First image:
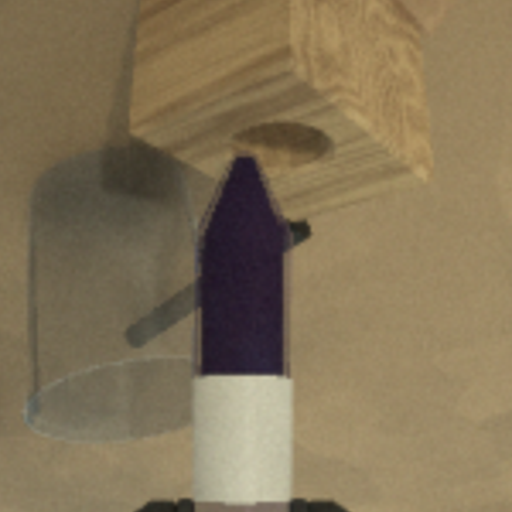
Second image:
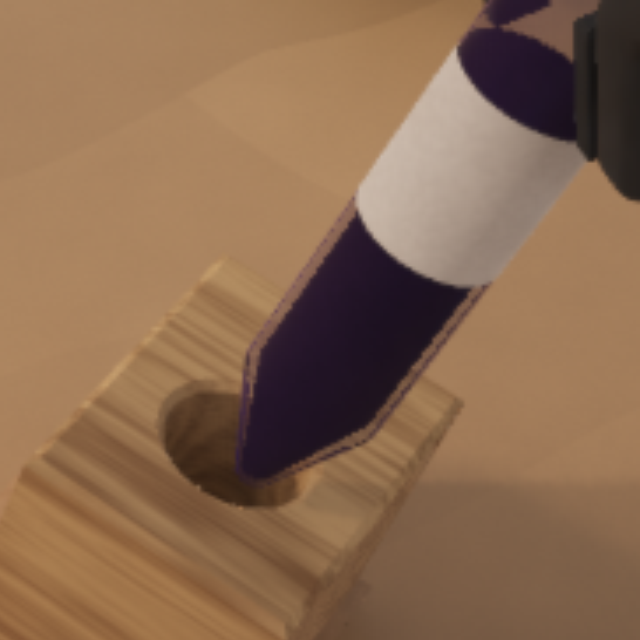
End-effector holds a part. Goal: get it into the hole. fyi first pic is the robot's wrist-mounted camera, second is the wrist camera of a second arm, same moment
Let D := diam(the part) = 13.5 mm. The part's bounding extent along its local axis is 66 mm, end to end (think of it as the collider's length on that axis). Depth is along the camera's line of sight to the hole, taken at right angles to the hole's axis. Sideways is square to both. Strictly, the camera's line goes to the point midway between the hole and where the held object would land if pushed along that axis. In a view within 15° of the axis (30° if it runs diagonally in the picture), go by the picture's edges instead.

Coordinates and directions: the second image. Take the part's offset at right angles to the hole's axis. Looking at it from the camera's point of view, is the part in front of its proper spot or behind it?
front

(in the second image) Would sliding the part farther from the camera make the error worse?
No

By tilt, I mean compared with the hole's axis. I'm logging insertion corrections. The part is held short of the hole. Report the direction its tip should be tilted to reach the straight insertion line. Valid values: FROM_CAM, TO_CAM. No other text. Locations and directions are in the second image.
FROM_CAM

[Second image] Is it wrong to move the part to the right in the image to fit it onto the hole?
Yes

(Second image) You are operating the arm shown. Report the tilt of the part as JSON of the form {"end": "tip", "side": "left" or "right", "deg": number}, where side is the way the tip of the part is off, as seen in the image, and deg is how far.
{"end": "tip", "side": "left", "deg": 6}

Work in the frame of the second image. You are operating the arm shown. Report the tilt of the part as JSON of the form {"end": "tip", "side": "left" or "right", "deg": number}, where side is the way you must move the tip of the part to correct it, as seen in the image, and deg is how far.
{"end": "tip", "side": "right", "deg": 6}
